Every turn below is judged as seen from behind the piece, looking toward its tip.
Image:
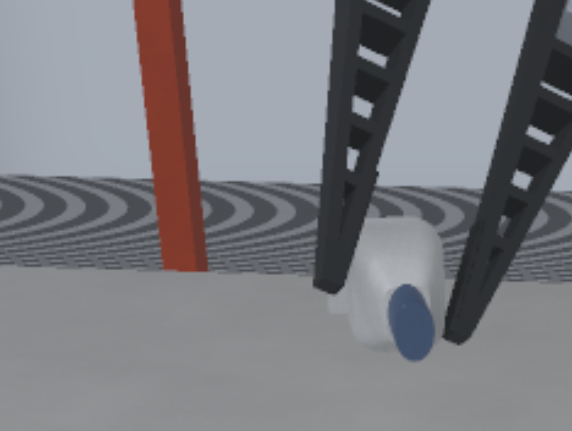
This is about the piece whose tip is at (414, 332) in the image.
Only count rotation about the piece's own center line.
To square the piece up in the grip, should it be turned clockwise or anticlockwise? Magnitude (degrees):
26.0° anticlockwise

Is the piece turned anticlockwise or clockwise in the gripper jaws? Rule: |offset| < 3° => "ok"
Clockwise
